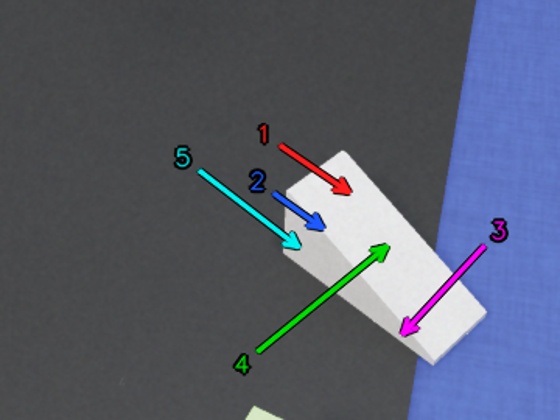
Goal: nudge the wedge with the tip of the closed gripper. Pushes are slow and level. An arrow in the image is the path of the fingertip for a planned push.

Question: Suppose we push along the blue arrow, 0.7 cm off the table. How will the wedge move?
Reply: It slides along with almost no turn.
